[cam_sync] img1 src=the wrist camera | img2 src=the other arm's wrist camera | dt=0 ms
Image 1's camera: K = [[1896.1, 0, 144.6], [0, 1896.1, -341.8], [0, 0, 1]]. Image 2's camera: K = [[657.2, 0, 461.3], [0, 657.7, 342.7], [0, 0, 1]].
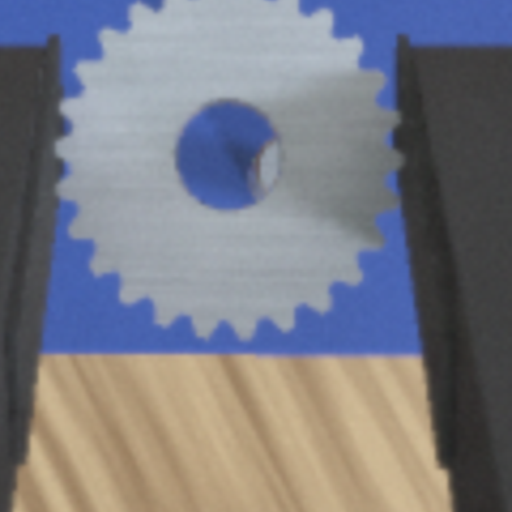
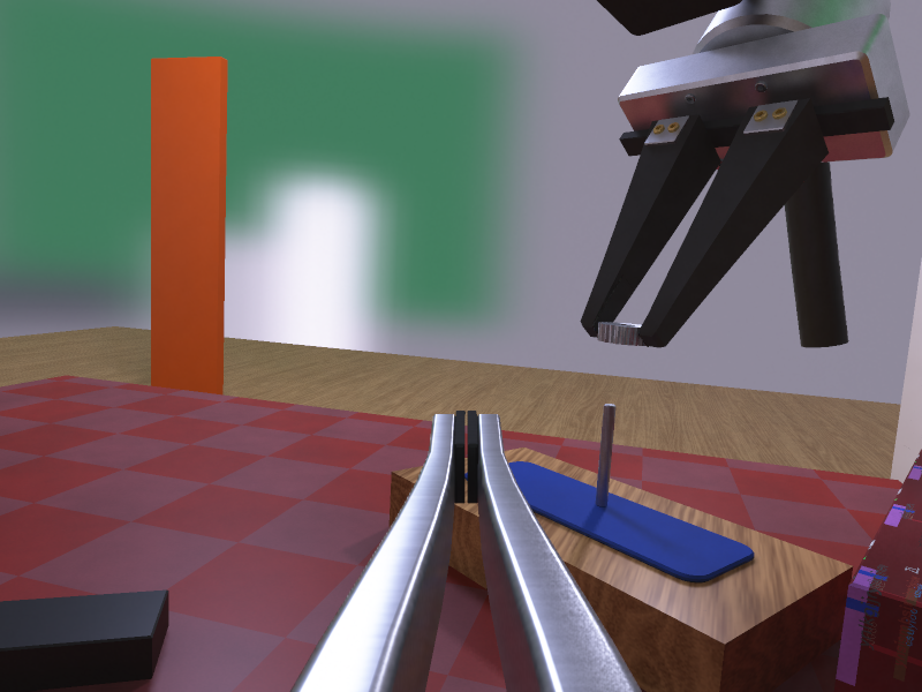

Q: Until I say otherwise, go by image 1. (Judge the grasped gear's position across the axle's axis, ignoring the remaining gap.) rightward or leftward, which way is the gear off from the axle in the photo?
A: leftward
